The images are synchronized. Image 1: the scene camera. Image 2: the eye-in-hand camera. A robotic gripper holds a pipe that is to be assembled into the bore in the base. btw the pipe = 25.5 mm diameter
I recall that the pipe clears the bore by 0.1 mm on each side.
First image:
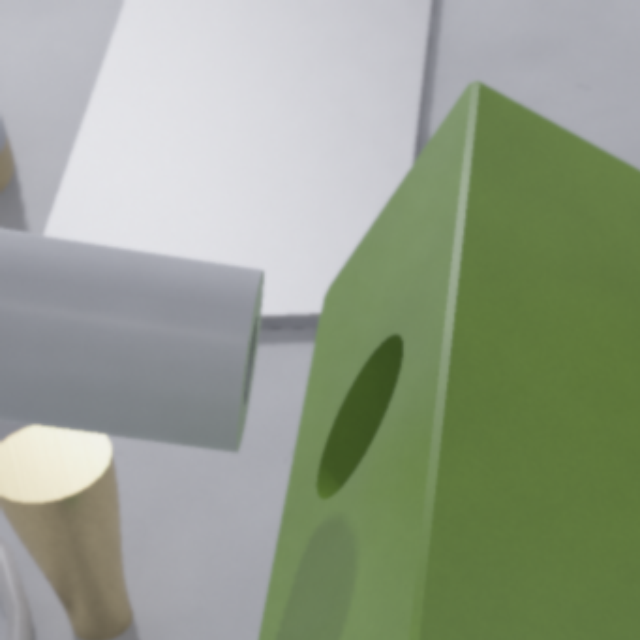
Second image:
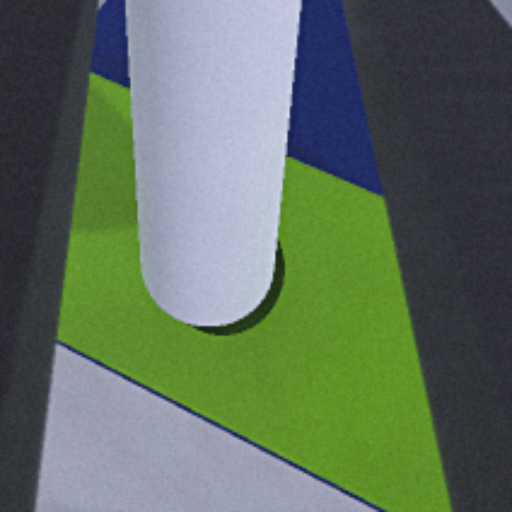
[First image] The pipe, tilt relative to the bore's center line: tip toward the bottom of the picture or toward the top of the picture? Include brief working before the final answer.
Tip at (250, 361)
30 mm back along its center line: (21, 328)
If it were straight, that would be at (37, 264)
The difference has a component of 65.5 px toward the bottom of the picture
At about 7.59 px/mm, that's 65.5 / 7.59 = 8.6 mm
Its back end leans asin(8.6 / 30) = 17° that way, so its tip points toward the top of the picture
So: up
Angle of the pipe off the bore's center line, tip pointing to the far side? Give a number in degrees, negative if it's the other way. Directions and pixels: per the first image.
-14
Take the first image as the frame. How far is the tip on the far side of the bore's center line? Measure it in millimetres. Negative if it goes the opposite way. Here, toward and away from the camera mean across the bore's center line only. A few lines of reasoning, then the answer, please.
Tip at (250, 361), bore at (359, 416)
Gap along the axis ≈ 17.1 mm
Pushed straight in, it lands at (362, 412)
Its miss has a component of 1.5 px to the near side
Scale that way ≈ 1.72 px/mm
Offset = 1.5 / 1.72 = 0.9 mm
So: -0.9
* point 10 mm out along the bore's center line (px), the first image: (294, 386)
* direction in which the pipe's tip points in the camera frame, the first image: [0.97, 0.14, 0.22]
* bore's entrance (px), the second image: (221, 267)
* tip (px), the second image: (207, 260)
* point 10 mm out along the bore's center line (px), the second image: (215, 260)
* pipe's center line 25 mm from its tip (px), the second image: (208, 191)
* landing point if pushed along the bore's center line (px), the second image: (218, 271)
